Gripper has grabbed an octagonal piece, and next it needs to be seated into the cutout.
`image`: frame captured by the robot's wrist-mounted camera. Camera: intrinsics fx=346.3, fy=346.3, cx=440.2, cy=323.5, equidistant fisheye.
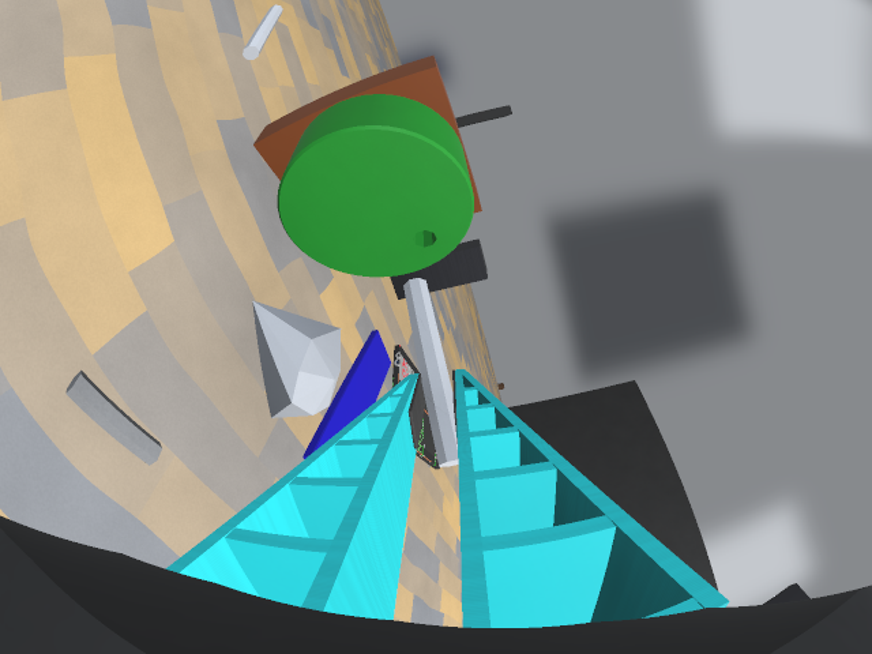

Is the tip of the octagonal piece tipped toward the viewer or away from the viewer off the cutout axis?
Away
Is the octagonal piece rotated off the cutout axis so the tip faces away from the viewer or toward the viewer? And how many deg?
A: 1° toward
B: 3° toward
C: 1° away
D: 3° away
D
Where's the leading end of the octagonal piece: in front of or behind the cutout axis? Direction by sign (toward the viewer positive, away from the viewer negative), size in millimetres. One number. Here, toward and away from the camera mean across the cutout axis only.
5.6
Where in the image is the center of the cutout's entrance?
(424, 238)
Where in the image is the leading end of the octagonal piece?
(415, 286)
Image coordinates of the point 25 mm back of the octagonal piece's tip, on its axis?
(426, 335)
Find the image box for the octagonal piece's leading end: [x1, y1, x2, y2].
[403, 278, 427, 293]
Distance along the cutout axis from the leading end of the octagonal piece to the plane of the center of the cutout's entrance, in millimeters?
33.5 mm
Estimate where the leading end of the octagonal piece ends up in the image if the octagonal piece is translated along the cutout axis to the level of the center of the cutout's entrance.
(413, 231)
